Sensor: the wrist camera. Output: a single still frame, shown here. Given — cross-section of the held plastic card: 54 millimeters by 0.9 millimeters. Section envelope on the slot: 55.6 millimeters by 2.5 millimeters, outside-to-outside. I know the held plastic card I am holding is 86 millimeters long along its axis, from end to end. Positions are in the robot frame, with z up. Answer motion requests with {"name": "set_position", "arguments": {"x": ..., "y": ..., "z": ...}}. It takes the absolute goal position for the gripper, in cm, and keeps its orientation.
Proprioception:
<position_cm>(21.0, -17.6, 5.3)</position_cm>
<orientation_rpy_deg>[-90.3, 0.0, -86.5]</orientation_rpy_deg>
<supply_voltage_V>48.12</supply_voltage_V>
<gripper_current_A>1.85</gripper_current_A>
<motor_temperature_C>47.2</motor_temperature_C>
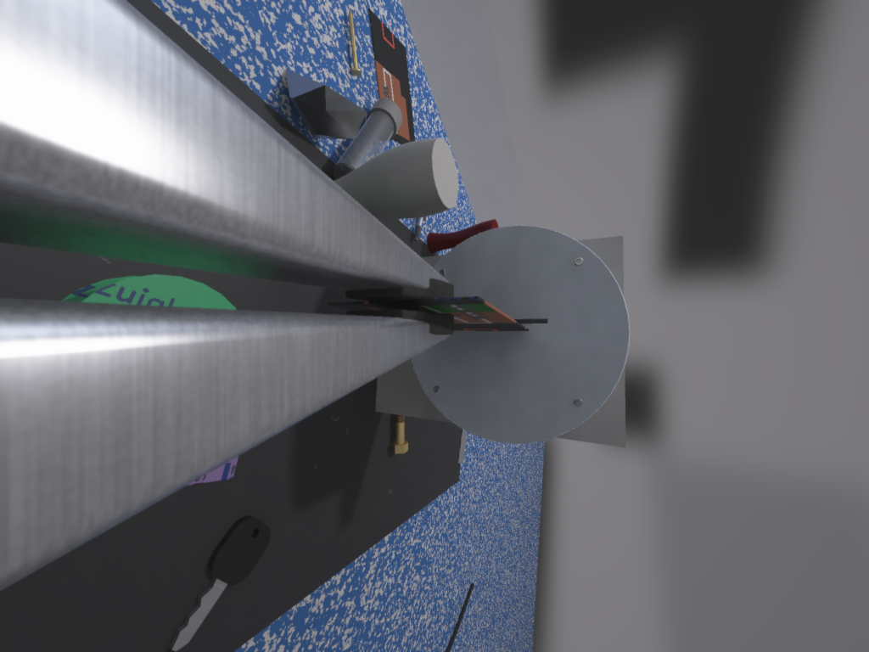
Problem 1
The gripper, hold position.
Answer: {"name": "set_position", "arguments": {"x": 21.0, "y": -17.6, "z": 5.3}}
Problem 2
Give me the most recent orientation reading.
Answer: [-90.3, 0.0, -86.5]
